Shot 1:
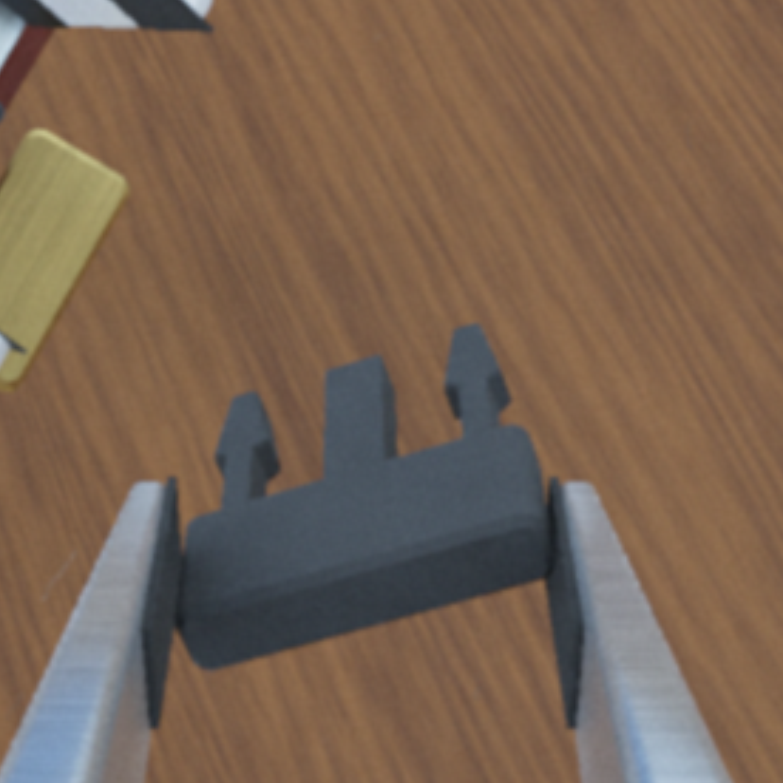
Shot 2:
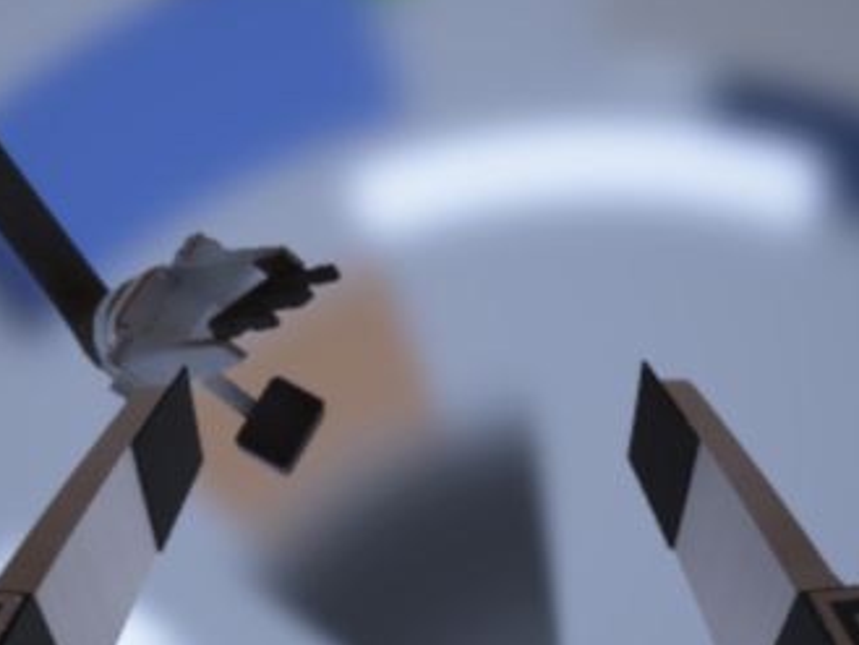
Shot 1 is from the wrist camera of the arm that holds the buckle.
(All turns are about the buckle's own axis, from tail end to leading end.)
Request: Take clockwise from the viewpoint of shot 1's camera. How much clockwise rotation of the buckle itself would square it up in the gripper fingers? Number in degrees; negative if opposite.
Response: 19
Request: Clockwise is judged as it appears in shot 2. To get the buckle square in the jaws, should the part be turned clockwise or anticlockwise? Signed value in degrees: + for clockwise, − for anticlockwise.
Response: -19
